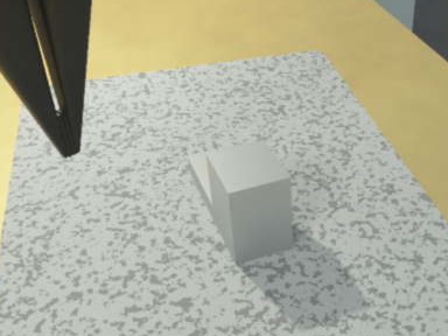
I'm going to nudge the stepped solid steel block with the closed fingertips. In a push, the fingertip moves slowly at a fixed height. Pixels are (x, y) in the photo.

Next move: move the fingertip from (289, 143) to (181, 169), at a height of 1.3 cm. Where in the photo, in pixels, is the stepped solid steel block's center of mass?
(243, 195)

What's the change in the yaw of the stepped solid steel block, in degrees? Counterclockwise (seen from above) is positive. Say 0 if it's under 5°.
36
